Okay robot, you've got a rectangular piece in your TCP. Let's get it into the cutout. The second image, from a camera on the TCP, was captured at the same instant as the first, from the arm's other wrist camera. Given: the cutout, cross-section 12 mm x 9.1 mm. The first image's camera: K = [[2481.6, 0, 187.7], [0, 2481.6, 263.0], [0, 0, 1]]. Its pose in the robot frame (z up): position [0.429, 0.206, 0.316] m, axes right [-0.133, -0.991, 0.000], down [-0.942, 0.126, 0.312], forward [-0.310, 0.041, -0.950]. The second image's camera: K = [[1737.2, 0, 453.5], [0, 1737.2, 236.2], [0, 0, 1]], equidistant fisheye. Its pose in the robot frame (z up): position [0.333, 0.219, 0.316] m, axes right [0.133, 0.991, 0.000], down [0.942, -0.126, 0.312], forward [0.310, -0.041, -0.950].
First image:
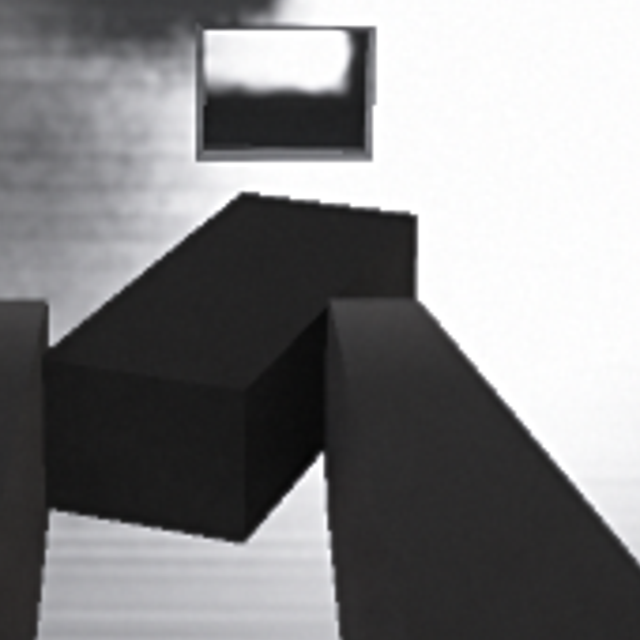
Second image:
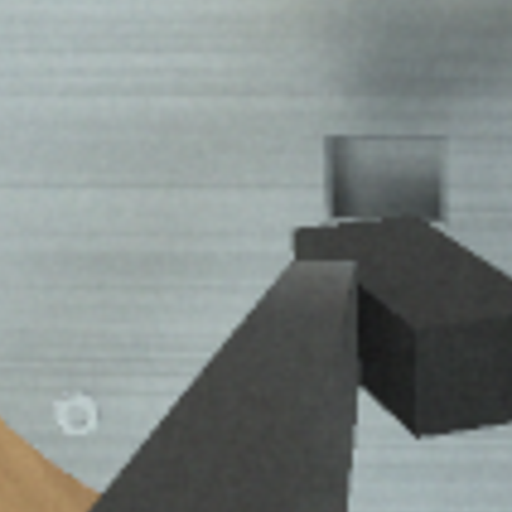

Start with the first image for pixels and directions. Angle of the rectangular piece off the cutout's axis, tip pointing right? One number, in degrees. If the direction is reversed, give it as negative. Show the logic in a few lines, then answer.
Tip at [329, 267]
20 mm back along its center line: [204, 389]
If it were straight, that would be at [349, 386]
The difference has a component of 144.2 px left
At about 18.75 px/mm, that's 144.2 / 18.75 = 7.7 mm
Its rear end leans asin(7.7 / 20) = 23° that way, so its tip points right
Final answer: 23
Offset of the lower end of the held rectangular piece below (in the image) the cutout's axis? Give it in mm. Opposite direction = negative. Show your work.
Tip at [329, 267], cutout at [285, 93]
Gap along the axis ≈ 34.1 mm
Pushed straight in, it lands at [304, 122]
Its miss has a component of 29.0 px down in the image
Scale that way ≈ 13.18 px/mm
Offset = 29.0 / 13.18 = 2.2 mm
Final answer: 2.2
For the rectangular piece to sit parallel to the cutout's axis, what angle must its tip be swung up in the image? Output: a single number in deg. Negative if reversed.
-2
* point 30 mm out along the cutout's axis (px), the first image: [303, 213]
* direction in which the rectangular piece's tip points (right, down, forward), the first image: [0.38, -0.32, 0.86]
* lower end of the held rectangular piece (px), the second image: [356, 268]
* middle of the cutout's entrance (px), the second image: [386, 182]
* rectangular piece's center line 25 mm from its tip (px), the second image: [468, 358]
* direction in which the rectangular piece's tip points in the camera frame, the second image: [-0.38, -0.25, 0.89]
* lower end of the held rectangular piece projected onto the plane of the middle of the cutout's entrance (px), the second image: [373, 162]
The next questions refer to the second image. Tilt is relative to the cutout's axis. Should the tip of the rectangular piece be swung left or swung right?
It should be swung right.
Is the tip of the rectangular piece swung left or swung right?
It's swung left.
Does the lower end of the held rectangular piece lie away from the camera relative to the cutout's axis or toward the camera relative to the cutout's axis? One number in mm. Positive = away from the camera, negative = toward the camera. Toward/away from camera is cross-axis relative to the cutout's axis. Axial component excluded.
-2.0
